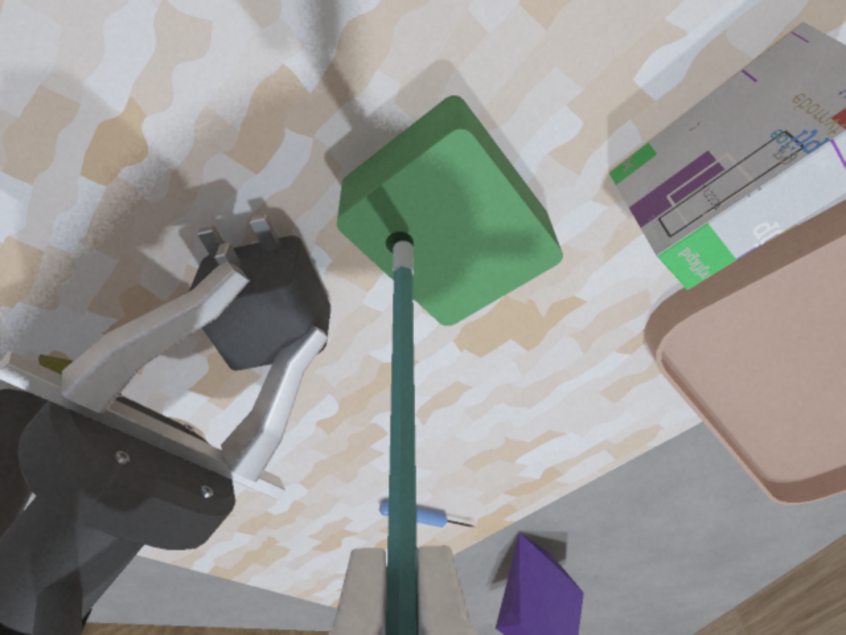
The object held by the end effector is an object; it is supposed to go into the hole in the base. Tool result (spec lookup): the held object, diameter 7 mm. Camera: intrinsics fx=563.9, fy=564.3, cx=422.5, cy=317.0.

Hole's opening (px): (399, 243)
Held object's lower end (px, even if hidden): (403, 247)
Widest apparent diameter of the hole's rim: 28 px
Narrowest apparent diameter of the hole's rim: 23 px
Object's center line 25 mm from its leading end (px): (403, 295)
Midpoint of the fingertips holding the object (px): (401, 573)
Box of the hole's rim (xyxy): [385, 231, 413, 254]
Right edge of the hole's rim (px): (413, 243)
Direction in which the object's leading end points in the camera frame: [-0.02, -0.70, 0.71]
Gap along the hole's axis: 6.6 mm
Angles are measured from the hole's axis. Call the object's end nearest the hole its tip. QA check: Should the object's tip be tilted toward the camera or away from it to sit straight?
The tip should be tilted 2° away from the camera.
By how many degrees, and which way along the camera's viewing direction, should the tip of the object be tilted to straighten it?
2° away from the camera
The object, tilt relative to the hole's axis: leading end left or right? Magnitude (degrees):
Right, 1 degree
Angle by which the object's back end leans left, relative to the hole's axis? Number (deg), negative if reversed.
1
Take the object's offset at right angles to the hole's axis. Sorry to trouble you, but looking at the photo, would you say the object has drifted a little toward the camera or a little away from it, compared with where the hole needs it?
toward
